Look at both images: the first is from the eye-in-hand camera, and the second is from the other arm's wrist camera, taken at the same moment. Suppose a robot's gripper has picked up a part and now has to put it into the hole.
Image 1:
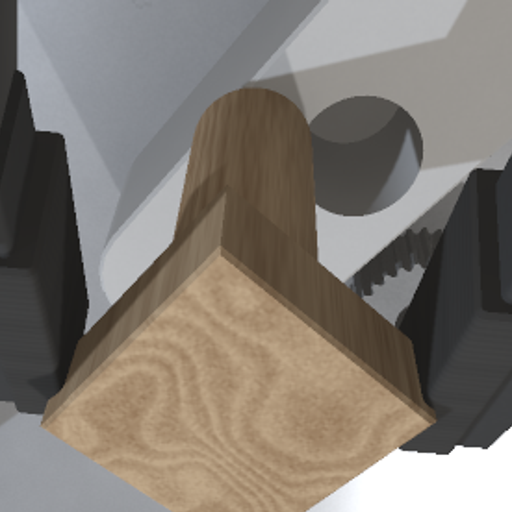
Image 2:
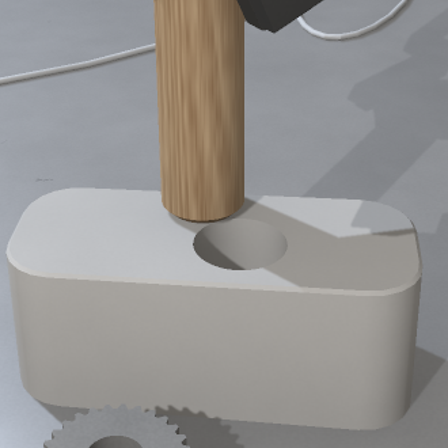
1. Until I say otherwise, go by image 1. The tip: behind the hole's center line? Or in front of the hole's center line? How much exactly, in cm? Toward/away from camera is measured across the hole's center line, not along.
0.46 cm in front
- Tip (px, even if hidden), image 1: (252, 143)
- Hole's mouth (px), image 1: (358, 159)
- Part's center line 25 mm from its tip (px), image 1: (247, 210)
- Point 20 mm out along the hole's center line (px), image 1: (366, 213)
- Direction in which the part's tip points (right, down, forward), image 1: [0.10, -0.66, 0.74]
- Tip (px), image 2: (203, 205)
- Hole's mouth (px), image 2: (240, 243)
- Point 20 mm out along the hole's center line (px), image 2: (239, 165)
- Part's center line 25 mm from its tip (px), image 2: (201, 112)
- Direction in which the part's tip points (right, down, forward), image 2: [0.04, 0.91, 0.41]
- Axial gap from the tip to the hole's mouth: 0.02 cm
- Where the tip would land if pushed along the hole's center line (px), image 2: (203, 206)
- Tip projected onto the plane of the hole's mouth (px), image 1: (252, 142)
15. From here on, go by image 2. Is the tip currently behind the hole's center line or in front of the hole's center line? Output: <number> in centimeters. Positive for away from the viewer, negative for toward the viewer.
1.62
